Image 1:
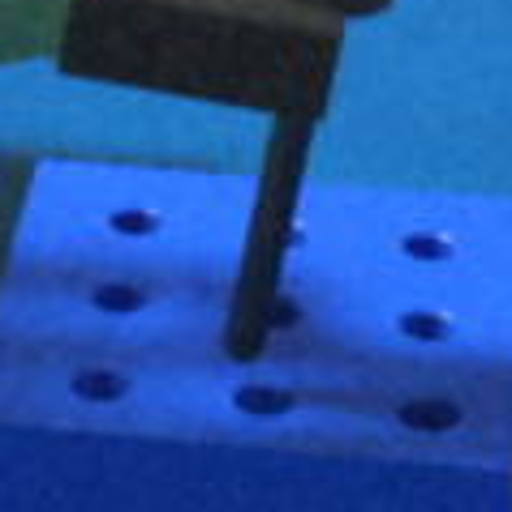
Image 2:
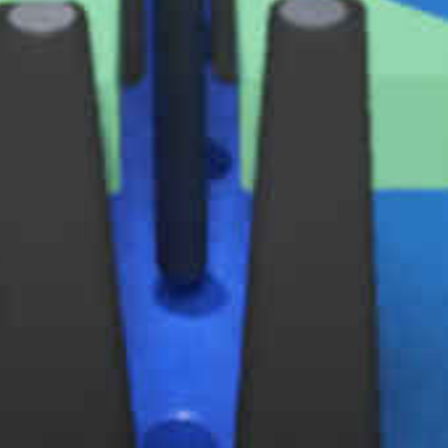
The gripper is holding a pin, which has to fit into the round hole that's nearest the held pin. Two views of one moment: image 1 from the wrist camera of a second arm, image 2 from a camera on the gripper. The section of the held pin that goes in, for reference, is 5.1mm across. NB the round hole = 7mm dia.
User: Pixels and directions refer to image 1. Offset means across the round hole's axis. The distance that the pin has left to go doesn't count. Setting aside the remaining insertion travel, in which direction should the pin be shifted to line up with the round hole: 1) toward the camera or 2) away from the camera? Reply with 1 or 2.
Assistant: 1
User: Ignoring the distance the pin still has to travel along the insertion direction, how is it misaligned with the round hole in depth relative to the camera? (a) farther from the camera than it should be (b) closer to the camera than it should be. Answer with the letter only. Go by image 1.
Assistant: a
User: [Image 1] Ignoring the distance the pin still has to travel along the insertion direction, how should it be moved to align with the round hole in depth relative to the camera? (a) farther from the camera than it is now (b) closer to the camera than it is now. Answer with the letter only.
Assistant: b
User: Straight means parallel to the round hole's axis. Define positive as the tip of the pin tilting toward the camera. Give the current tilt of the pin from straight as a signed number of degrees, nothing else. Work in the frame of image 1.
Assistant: 4
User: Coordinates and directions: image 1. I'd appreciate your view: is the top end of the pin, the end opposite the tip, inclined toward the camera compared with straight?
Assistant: No
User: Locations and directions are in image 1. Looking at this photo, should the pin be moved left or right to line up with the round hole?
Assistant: It should be moved right.
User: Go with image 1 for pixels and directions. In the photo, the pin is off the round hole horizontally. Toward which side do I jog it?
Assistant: The right side
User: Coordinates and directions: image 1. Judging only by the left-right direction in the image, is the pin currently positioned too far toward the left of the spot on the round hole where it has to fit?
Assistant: Yes
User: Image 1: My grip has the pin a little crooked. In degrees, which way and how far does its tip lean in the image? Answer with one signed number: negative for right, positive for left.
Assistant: 8°
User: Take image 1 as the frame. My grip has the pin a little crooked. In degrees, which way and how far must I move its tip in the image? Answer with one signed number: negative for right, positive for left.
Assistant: -8°
